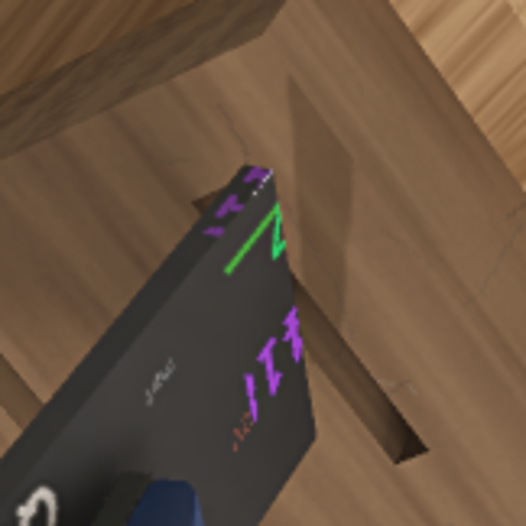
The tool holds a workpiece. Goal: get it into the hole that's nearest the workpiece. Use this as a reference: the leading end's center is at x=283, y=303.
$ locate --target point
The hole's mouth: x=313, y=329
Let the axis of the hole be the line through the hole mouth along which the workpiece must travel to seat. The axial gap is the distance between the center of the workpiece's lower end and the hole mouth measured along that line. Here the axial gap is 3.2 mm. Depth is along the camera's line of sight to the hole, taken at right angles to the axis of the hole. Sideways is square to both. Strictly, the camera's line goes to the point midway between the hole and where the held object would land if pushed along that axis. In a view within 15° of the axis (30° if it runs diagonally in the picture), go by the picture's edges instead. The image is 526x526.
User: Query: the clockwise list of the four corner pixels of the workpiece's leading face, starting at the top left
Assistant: x=245, y=161, x=274, y=167, x=318, y=435, x=291, y=428
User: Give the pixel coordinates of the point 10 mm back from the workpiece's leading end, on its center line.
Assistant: x=204, y=411
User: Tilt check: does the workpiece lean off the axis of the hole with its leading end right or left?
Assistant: right
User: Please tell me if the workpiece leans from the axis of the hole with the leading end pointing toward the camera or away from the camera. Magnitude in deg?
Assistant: toward, 8.5°
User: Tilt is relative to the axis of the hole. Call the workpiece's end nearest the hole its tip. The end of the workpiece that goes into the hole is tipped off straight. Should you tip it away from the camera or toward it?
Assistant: away
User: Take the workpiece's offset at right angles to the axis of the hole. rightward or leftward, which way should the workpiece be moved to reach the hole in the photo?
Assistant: rightward
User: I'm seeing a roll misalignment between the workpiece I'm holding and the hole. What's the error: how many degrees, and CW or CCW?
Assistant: 30.9° CW
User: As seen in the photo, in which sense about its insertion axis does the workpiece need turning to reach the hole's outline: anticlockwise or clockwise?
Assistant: anticlockwise
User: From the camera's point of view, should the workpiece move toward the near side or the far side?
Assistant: Toward the far side.
